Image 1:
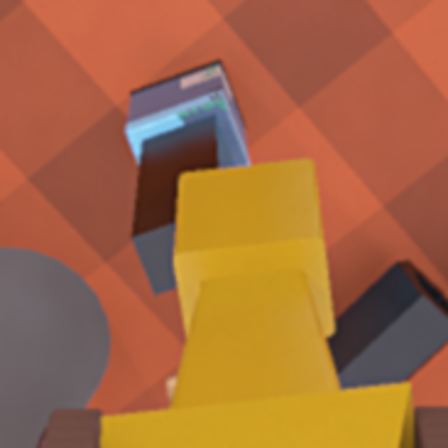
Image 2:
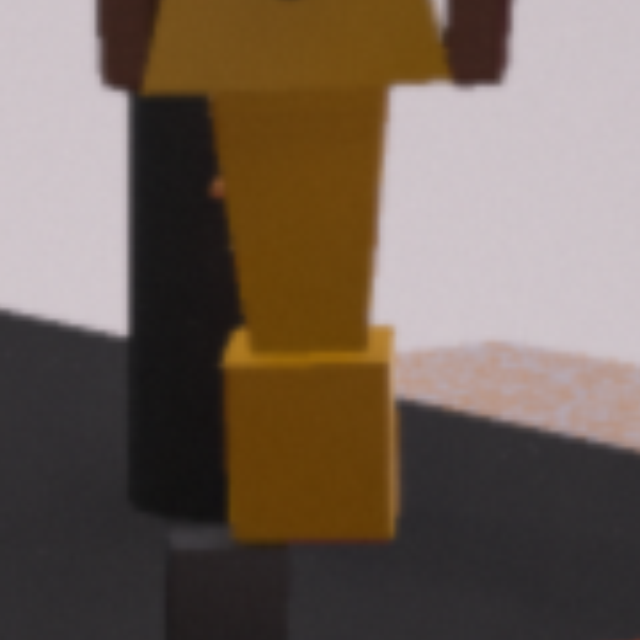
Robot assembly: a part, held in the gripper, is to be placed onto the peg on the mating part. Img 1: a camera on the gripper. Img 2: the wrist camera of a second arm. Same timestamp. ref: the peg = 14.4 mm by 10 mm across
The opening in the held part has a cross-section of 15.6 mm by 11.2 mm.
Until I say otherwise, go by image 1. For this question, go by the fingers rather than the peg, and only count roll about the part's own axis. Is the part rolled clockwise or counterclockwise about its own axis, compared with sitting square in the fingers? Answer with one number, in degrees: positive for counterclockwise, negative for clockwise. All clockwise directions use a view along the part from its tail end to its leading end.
+7.2
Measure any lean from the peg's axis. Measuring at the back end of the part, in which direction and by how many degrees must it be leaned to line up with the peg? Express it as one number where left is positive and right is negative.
-2.1°
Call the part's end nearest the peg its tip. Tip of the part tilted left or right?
Right
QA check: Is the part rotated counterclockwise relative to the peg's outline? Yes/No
No
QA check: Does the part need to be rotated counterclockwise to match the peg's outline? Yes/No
Yes
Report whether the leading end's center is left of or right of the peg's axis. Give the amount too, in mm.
right, 10 mm
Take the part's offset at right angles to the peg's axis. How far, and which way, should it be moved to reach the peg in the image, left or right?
10 mm left
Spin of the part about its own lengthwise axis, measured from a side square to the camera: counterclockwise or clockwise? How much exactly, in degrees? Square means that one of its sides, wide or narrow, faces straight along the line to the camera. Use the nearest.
counterclockwise, 5.8°
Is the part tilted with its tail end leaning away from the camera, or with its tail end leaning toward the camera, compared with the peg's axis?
away
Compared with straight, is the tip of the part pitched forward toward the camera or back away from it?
The tip is pitched forward toward the camera.
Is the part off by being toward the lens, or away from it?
Toward the lens, 7 mm.
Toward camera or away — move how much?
7 mm away from the camera.
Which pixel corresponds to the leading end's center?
(252, 211)
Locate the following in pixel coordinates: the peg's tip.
(187, 251)
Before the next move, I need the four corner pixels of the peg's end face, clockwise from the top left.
(131, 238), (221, 206), (243, 264), (154, 296)
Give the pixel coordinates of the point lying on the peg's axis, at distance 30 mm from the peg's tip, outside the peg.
(187, 342)
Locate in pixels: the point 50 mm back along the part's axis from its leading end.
(258, 426)
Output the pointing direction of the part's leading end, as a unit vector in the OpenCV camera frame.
[-0.01, -0.42, 0.91]
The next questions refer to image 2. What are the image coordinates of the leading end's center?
(316, 519)
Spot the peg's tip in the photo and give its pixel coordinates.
(227, 538)
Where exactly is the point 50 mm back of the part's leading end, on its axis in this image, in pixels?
(301, 121)
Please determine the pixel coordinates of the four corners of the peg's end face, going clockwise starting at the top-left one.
(166, 529), (280, 528), (290, 548), (172, 549)
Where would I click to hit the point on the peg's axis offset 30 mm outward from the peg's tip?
(231, 297)
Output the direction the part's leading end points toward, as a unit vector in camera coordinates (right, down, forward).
[0.06, 0.93, 0.36]
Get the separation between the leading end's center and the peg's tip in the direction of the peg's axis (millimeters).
2 mm
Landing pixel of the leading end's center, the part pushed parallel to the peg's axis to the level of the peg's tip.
(315, 531)
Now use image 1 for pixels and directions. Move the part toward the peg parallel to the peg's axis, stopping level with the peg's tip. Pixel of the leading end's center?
(252, 207)
